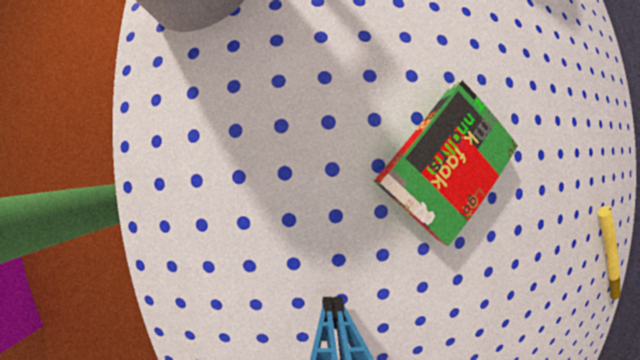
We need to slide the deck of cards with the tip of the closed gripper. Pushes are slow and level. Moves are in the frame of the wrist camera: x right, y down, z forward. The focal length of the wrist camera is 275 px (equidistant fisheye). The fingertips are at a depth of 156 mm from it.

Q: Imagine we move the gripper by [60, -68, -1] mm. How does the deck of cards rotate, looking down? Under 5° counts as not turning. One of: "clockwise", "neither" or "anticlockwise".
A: neither

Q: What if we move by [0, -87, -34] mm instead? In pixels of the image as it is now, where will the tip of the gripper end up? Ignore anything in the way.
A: [336, 151]
